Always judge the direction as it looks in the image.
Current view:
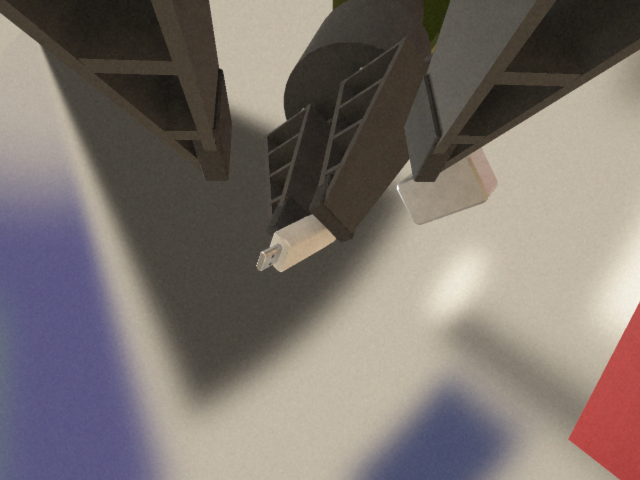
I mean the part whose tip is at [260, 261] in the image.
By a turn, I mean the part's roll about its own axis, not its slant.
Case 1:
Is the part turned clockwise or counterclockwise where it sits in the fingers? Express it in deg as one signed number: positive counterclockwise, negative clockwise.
31.2

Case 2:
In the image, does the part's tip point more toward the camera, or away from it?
toward
